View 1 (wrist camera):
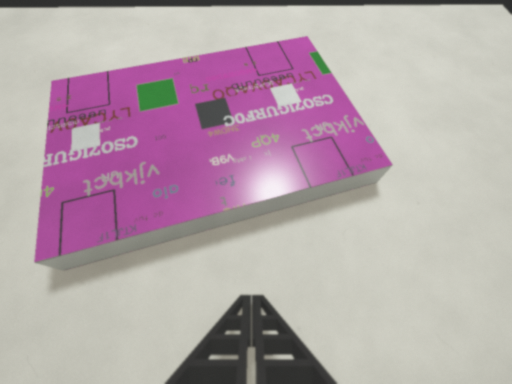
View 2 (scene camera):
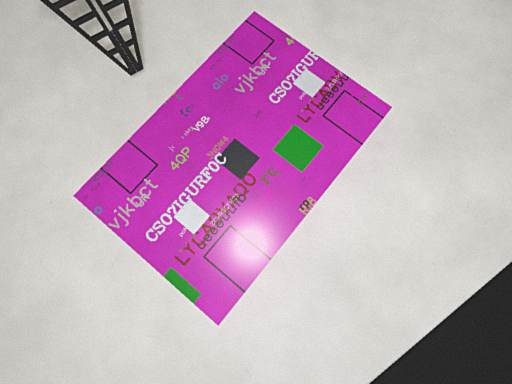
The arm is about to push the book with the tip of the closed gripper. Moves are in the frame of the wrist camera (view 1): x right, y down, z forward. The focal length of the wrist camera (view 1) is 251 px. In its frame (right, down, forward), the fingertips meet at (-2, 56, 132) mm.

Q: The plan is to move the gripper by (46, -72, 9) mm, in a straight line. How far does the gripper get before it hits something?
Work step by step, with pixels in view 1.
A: Path of the gripper's tip: (251, 298) to (334, 163)
Height above the table: 7 mm to 33 mm
Nothing is in the way.
Answer: All the way
